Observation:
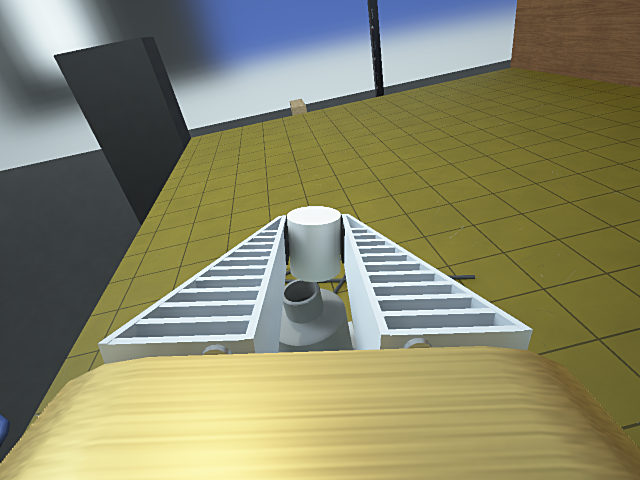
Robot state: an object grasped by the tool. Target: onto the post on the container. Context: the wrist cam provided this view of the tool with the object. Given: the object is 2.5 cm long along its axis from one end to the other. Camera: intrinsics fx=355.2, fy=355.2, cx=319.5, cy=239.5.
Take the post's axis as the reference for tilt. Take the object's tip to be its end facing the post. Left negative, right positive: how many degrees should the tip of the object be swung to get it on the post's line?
10°
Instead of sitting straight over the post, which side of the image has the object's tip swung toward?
Left
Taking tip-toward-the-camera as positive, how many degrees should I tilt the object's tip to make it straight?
-7 degrees
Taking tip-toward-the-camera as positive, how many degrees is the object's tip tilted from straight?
7 degrees
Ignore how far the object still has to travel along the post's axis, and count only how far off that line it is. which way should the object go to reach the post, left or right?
left
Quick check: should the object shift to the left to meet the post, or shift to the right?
It should shift to the left.
